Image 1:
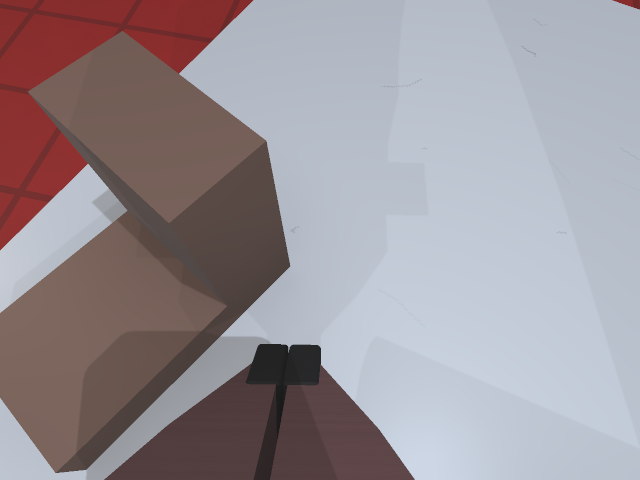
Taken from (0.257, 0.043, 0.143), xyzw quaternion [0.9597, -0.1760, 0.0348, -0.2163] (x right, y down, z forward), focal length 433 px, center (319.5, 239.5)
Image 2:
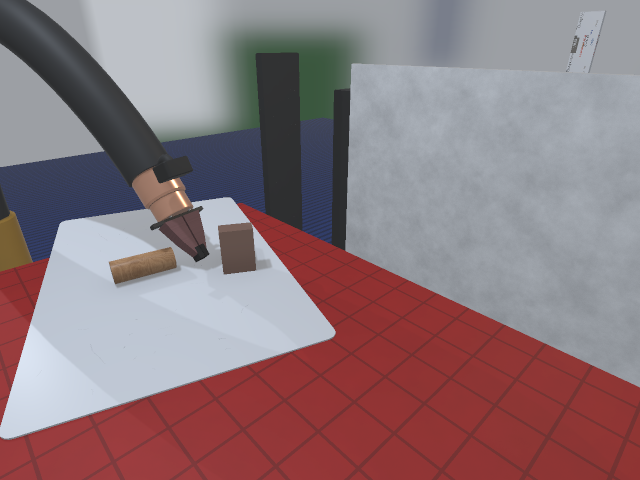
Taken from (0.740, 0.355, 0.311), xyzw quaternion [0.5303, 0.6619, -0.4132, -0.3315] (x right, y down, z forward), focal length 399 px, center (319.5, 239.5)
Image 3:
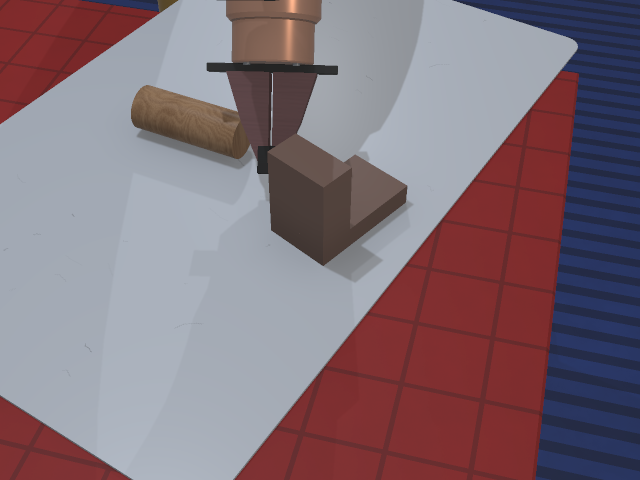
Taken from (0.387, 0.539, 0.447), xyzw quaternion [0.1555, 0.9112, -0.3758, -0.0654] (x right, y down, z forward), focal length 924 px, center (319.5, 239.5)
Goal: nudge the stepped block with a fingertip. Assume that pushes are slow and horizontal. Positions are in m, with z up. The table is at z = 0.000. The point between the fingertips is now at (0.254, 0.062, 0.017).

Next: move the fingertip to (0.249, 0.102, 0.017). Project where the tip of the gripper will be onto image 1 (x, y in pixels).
(231, 258)

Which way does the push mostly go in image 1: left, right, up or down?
up

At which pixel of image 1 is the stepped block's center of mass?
(159, 247)

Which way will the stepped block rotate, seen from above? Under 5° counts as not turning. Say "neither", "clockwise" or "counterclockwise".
counterclockwise
